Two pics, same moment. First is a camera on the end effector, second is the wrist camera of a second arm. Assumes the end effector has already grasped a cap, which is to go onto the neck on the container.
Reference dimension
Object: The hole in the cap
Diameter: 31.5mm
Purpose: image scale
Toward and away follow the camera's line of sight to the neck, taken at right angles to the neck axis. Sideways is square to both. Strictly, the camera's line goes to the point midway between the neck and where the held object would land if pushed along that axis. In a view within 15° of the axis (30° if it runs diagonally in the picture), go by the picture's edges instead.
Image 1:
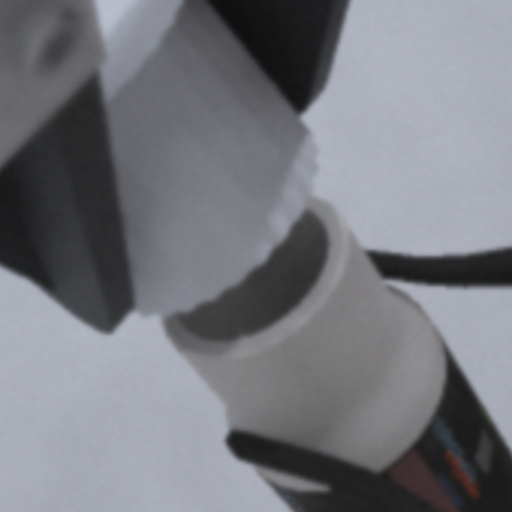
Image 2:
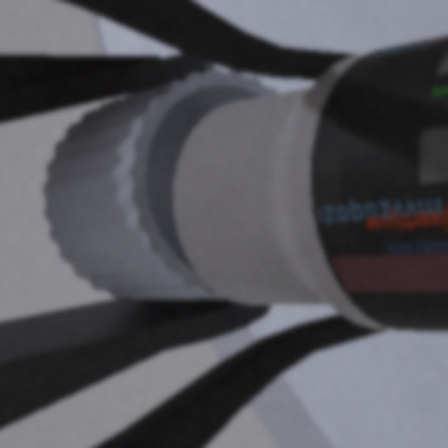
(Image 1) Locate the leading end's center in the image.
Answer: (211, 212)

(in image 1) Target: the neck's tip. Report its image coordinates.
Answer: (250, 269)

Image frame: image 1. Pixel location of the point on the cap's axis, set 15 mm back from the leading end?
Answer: (145, 142)

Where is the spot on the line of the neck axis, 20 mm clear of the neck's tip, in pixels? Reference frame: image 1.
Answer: (179, 174)

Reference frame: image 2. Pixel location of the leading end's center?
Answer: (233, 182)

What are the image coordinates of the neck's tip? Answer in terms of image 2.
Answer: (252, 202)

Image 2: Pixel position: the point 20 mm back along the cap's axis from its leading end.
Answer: (168, 193)

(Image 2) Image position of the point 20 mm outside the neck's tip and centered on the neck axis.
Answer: (169, 209)

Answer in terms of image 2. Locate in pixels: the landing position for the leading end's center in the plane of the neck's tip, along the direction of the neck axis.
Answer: (269, 178)

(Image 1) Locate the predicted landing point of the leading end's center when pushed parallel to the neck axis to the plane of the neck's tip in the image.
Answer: (239, 249)

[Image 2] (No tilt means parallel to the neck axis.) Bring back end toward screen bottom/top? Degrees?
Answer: Toward screen top, 2°

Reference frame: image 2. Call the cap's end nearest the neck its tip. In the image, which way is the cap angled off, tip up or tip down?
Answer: Tip up

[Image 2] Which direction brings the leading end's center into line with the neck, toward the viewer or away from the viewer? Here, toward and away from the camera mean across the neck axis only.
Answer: Toward

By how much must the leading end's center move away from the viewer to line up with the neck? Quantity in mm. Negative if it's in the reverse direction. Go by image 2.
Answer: -4.2

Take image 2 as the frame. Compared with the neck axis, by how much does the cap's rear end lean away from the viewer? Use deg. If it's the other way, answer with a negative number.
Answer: +7

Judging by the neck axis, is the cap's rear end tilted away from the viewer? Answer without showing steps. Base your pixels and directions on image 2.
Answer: Yes
